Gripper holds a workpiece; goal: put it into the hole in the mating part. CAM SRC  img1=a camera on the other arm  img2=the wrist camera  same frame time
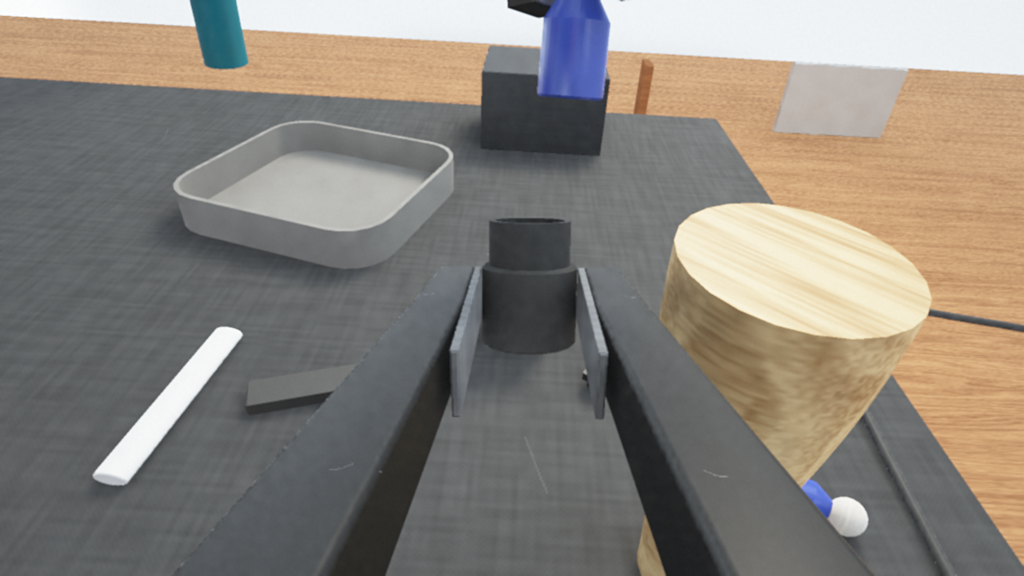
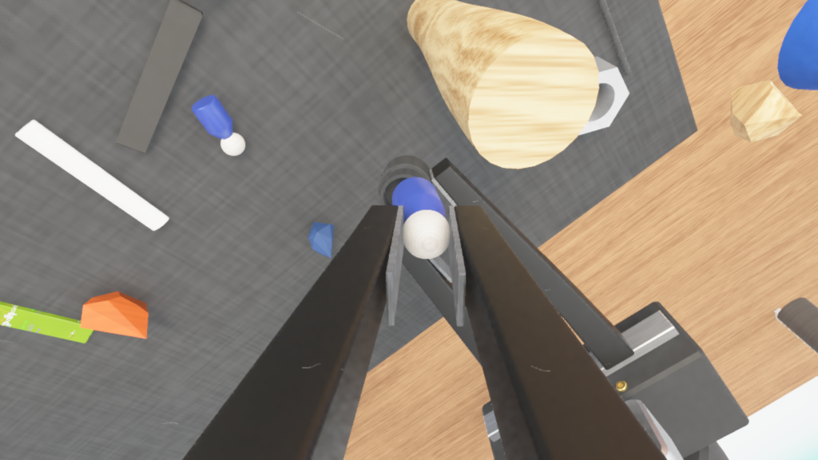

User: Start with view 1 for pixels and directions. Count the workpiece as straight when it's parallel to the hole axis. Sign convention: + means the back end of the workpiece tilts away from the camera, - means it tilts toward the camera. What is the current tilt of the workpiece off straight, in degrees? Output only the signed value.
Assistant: -8
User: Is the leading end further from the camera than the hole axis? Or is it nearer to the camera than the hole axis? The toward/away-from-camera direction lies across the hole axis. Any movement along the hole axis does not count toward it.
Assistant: Further
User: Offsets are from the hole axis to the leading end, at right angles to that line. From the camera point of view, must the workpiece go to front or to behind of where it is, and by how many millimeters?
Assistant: To front, 3 mm
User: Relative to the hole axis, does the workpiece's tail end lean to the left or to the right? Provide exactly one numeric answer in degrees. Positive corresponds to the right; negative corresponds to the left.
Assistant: 4
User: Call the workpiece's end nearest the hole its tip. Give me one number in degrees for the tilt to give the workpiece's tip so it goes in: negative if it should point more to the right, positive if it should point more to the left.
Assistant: -4°
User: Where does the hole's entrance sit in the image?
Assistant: (530, 220)
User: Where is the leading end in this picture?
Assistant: (569, 98)
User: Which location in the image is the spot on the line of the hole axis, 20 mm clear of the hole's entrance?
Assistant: (531, 121)
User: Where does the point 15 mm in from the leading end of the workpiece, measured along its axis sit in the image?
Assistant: (577, 19)
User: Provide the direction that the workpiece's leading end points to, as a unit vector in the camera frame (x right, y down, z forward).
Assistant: [-0.07, 0.95, 0.31]
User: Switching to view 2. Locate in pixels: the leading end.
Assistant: (414, 198)
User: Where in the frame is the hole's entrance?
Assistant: (404, 198)
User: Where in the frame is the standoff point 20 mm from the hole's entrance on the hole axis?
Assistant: (401, 216)
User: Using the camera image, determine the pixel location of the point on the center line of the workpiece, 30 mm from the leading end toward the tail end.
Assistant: (428, 241)
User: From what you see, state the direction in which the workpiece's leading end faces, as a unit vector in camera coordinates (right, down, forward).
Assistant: [-0.11, -0.39, 0.91]
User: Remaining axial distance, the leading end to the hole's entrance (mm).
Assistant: 25 mm
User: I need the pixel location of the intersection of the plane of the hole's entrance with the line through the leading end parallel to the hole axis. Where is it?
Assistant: (416, 178)
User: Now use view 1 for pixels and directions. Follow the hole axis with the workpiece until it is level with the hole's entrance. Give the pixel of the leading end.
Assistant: (566, 219)
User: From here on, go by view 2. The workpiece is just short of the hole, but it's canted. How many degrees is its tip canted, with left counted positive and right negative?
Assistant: +8°
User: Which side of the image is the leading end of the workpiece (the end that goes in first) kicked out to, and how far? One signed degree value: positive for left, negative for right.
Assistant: 8°
